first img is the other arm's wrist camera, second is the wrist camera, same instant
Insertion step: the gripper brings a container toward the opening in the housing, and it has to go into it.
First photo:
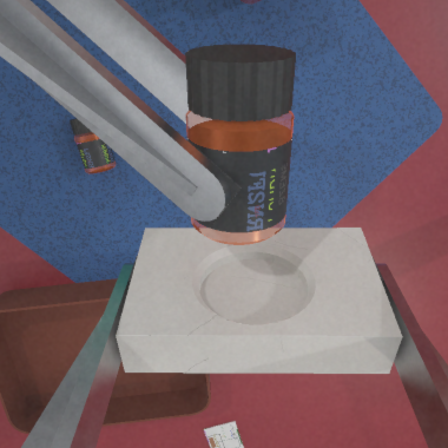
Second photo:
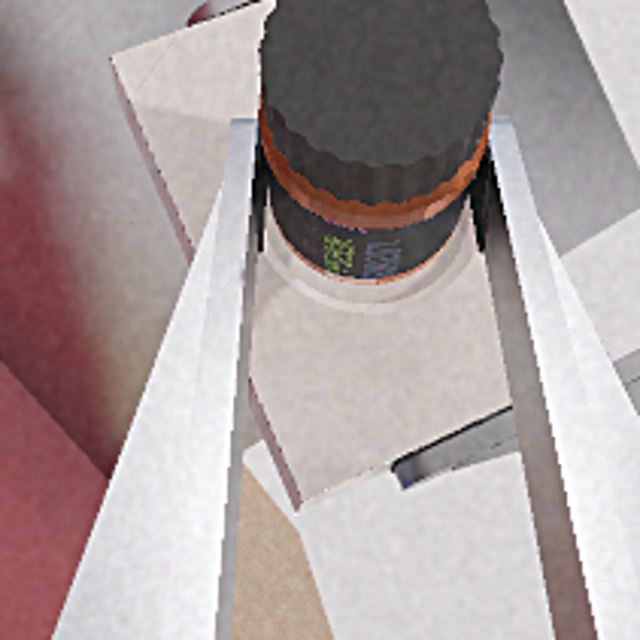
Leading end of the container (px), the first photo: [238, 224]
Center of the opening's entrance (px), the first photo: [253, 279]
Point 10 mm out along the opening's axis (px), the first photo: [254, 253]
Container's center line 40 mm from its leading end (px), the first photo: [240, 76]
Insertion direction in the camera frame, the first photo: [0.01, 0.77, 0.64]
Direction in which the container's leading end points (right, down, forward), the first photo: [0.00, 0.82, 0.57]
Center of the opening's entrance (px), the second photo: [366, 196]
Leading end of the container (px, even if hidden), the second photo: [364, 195]
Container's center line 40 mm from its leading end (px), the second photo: [378, 73]
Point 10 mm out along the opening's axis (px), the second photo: [374, 172]
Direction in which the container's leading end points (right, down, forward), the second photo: [0.03, 0.39, 0.92]
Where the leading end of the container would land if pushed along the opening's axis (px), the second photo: [352, 235]
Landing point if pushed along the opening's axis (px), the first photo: [237, 269]
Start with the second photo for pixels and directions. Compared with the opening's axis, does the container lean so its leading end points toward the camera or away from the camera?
Away
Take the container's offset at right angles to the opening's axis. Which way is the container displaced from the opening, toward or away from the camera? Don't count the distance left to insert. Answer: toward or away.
toward
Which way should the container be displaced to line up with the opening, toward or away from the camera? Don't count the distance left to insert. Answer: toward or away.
away
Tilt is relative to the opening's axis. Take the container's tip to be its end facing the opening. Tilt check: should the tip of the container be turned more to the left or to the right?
left
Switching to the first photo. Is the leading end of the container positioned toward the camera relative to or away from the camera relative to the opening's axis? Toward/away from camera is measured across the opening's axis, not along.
Away
